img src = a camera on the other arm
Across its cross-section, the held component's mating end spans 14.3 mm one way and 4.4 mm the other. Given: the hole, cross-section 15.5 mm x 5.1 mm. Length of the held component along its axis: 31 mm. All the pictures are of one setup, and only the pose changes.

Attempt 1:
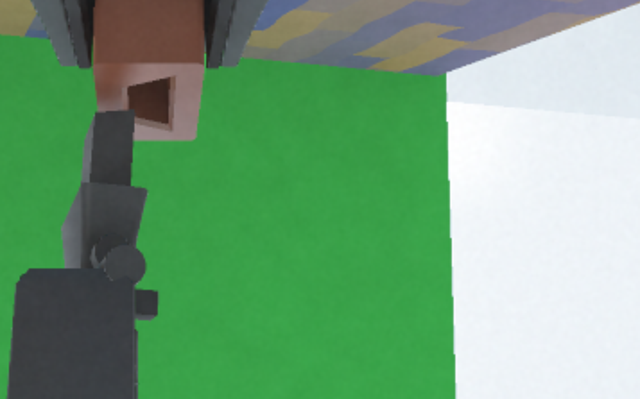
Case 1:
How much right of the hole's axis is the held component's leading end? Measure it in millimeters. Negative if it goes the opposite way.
-5.0
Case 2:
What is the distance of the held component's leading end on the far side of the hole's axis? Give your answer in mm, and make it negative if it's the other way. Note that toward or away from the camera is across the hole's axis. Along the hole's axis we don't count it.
0.9
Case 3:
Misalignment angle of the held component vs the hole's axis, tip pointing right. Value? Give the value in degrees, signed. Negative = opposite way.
3

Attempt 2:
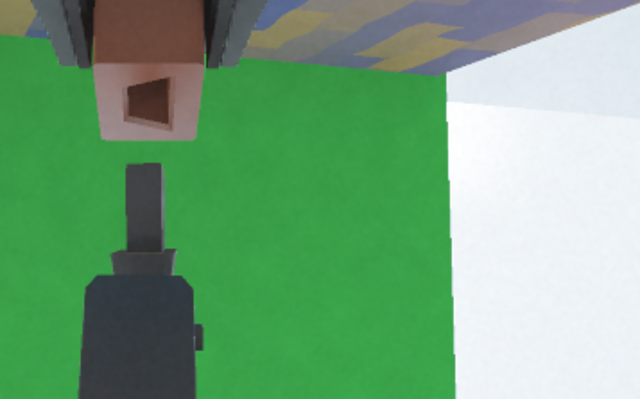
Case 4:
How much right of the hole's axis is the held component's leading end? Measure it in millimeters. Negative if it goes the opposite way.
-0.3
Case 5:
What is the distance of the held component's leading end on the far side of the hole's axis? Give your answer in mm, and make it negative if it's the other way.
7.0
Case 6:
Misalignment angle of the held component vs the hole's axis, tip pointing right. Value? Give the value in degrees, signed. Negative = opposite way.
-1

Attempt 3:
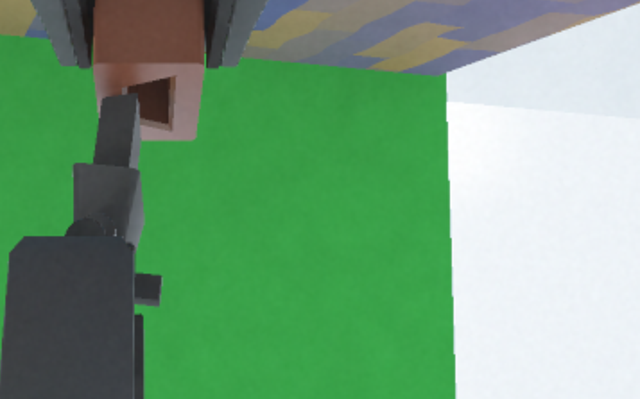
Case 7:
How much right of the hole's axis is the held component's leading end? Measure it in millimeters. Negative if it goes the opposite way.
-3.2
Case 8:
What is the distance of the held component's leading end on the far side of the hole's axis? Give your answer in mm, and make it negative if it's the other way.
0.3
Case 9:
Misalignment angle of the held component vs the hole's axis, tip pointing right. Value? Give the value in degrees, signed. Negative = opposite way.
6

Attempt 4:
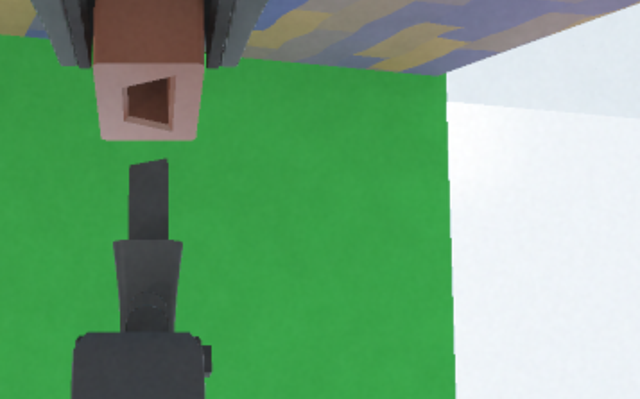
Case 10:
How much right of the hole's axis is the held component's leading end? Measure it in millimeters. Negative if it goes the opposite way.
0.0
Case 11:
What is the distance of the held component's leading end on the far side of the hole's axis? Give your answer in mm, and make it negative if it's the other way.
0.0
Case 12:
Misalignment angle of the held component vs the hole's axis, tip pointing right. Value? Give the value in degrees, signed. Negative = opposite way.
0

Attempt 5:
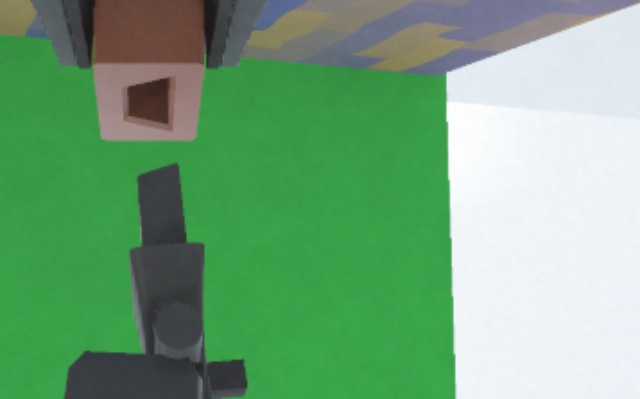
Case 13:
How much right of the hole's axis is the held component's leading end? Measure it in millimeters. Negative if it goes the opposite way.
1.1
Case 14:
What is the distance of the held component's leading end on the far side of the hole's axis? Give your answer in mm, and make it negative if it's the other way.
-6.3
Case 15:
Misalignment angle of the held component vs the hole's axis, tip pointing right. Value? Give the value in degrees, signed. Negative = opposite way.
-5

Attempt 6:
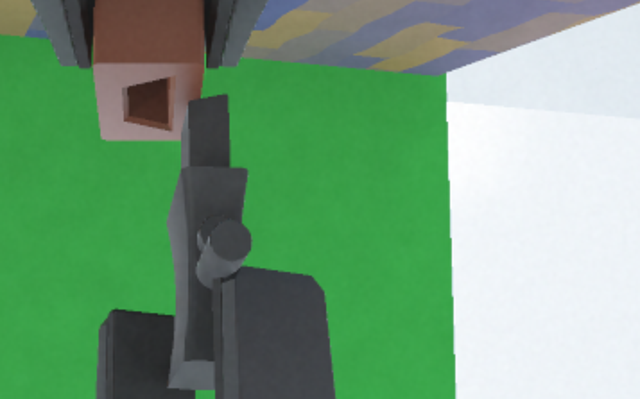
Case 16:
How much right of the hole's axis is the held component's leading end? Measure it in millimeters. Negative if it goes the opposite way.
6.6
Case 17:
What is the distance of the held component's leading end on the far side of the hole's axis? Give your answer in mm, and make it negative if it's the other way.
0.3
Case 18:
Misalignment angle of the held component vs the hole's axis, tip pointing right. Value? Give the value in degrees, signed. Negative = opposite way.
0
